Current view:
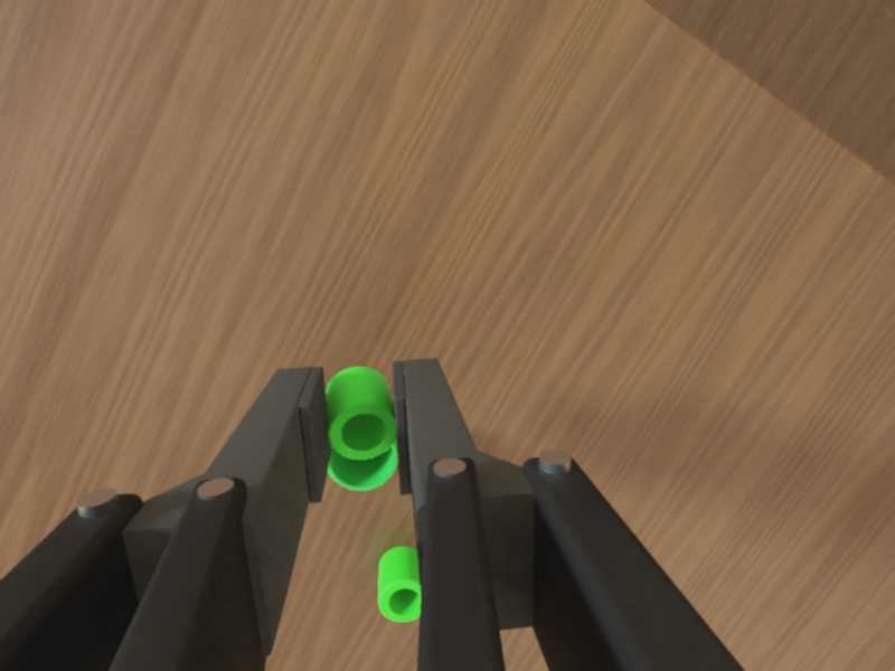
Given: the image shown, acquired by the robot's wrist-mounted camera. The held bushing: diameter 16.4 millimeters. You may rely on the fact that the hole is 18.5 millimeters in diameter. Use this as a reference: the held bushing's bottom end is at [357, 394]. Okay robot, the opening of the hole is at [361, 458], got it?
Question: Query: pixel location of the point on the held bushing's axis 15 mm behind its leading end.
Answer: [362, 427]
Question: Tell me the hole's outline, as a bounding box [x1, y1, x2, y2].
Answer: [329, 430, 393, 487]
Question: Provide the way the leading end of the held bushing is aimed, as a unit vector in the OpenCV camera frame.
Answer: [-0.23, -0.42, 0.88]
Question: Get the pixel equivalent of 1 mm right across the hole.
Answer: 3.5
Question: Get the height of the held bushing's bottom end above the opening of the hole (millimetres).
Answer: 11.0 mm
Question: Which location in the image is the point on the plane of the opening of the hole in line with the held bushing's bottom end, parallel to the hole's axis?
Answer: [359, 380]
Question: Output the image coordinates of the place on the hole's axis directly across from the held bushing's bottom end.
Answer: [360, 478]
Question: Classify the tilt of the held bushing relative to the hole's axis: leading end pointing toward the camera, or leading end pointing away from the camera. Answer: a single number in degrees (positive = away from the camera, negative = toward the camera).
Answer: -9.1
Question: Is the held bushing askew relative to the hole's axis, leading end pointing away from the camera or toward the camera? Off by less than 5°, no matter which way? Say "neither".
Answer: Toward
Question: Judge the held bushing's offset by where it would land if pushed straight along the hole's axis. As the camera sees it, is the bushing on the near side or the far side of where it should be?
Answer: the near side
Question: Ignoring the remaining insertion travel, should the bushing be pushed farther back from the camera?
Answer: Yes.
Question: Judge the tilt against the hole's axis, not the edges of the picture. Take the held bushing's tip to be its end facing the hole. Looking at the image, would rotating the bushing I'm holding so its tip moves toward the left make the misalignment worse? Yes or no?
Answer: Yes
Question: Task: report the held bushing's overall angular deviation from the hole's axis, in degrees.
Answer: 12.0°
